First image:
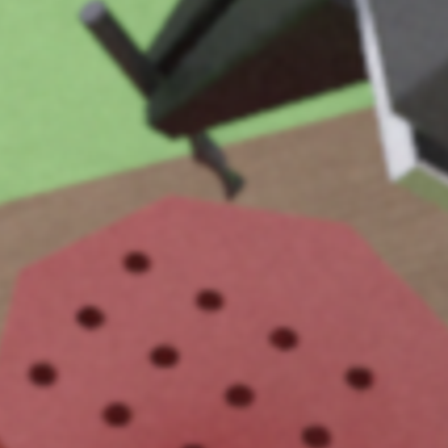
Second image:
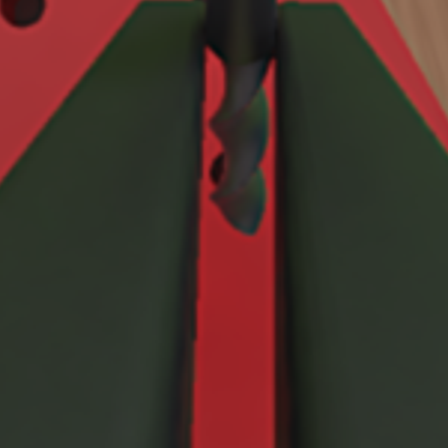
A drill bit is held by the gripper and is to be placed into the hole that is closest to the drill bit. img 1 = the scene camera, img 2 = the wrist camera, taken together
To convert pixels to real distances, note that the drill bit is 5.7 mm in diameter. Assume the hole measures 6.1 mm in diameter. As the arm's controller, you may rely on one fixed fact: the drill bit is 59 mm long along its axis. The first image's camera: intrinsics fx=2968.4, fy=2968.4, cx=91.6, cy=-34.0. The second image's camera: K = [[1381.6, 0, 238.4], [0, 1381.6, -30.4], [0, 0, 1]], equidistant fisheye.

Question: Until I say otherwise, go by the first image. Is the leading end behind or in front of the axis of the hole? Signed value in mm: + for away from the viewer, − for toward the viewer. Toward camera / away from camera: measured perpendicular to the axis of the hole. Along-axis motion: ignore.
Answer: +0.4
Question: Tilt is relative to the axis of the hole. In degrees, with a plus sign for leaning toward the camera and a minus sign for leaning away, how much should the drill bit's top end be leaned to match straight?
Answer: -7.4°
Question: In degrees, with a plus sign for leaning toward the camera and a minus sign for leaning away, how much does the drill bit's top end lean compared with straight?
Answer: +7.4°
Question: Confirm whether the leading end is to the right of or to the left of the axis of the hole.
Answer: right
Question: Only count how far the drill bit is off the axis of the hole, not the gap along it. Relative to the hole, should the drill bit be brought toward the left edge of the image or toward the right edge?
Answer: It should be brought toward the left edge.
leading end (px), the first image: [235, 189]
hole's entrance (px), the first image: [209, 300]
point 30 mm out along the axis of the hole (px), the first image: [219, 199]
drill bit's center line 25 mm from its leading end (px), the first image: [176, 115]
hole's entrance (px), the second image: [233, 172]
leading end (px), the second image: [237, 214]
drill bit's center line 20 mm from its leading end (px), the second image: [239, 115]
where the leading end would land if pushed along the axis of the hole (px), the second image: [232, 195]
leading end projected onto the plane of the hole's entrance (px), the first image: [224, 300]
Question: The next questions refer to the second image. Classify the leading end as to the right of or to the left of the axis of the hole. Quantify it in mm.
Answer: left, 0.2 mm
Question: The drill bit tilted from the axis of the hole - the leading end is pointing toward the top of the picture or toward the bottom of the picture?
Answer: down
